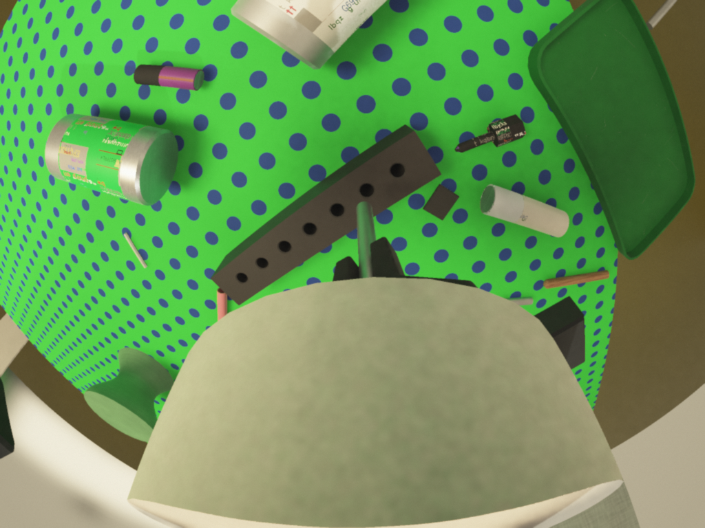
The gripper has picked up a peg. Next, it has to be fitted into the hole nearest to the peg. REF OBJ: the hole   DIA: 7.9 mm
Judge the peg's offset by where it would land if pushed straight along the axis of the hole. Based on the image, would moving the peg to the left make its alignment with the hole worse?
Yes
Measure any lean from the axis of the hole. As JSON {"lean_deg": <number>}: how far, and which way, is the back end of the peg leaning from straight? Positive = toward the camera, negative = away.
{"lean_deg": -6}
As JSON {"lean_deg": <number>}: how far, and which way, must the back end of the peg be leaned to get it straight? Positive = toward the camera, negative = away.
{"lean_deg": 6}
